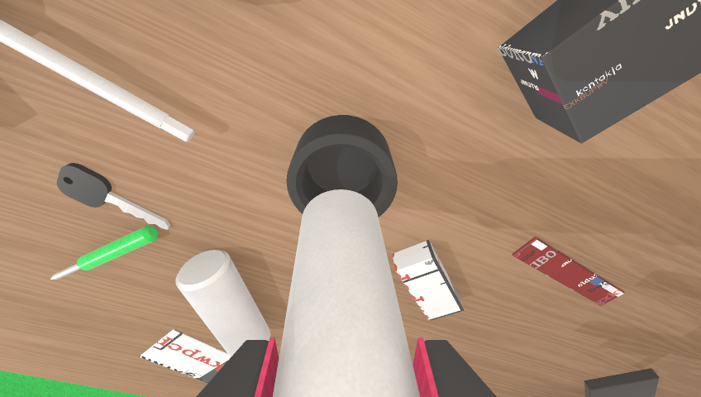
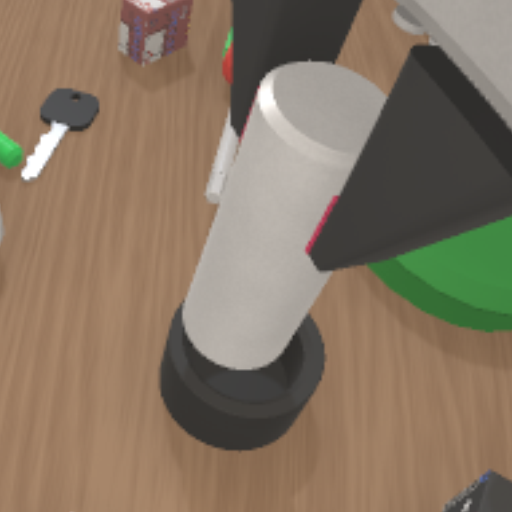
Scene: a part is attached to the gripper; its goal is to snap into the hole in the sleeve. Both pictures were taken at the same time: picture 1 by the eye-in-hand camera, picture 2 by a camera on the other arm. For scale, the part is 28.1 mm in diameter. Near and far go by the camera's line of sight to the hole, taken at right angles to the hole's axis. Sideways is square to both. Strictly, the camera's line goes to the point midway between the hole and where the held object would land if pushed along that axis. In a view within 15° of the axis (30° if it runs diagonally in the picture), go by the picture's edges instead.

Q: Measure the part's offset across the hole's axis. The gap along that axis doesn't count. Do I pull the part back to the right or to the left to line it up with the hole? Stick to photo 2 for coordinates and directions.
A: right
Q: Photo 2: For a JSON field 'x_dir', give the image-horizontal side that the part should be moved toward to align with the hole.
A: right
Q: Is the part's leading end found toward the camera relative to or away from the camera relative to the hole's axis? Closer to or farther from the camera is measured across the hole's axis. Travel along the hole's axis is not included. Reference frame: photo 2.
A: toward
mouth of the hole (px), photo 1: x=342, y=187
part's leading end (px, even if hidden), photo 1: x=340, y=219
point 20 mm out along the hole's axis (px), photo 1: x=340, y=218
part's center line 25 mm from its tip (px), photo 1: x=341, y=268
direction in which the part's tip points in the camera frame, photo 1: [-0.04, -0.52, 0.85]
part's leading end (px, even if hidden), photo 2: x=234, y=324
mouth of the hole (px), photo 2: x=248, y=343
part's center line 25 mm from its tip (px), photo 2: x=262, y=268
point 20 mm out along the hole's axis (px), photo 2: x=266, y=302
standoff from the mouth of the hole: 12 mm
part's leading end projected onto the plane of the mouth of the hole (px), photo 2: x=225, y=348
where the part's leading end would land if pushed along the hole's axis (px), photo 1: x=340, y=201
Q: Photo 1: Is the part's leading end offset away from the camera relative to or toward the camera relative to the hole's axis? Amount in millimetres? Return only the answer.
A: 7 mm away
